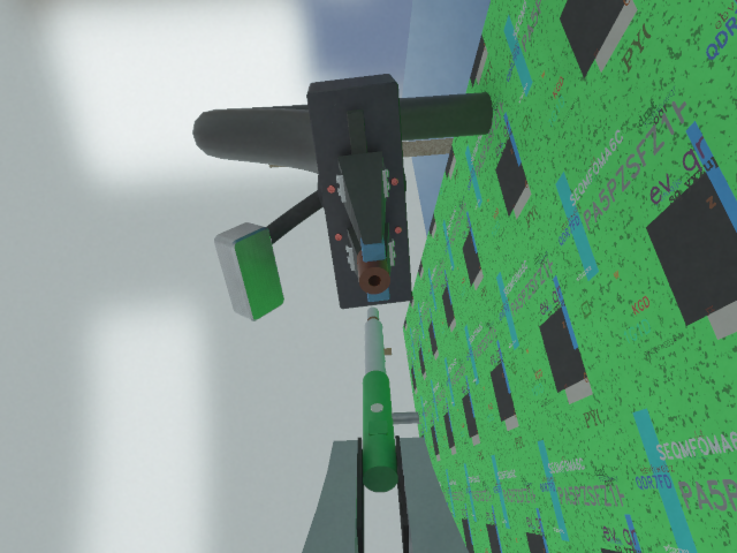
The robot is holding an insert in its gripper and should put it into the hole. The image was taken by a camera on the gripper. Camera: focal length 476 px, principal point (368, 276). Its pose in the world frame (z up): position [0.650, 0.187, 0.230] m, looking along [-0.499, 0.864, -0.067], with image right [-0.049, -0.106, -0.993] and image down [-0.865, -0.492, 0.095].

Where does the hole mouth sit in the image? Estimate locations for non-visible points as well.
(374, 281)

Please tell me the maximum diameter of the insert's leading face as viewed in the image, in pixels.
12

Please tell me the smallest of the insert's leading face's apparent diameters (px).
10

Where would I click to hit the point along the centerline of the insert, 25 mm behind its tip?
(374, 339)

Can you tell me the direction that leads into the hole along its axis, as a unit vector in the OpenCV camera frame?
[-0.07, -0.50, 0.87]

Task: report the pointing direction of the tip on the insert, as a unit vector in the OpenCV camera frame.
[-0.01, -0.39, 0.92]

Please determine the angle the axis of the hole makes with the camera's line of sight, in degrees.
30.6

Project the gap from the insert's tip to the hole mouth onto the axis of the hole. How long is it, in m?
0.0180 m

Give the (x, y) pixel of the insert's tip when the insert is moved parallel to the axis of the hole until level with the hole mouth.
(370, 291)

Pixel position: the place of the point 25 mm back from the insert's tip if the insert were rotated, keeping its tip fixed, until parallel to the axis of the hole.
(377, 345)

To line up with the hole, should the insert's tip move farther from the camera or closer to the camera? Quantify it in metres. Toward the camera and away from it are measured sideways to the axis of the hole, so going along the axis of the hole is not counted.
0.0058 m closer

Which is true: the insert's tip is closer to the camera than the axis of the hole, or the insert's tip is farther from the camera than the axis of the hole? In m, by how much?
0.0058 m farther

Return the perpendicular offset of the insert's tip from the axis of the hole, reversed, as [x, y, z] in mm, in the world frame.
[6.0, -0.1, -2.6]

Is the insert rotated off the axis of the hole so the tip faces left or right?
Right

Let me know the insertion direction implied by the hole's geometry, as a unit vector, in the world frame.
[0.00, 1.00, -0.04]

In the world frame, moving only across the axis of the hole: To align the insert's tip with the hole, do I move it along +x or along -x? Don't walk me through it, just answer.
+x

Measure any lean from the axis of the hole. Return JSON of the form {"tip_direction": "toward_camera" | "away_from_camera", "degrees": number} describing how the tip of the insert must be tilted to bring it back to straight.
{"tip_direction": "toward_camera", "degrees": 7.2}

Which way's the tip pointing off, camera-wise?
Away from the camera.
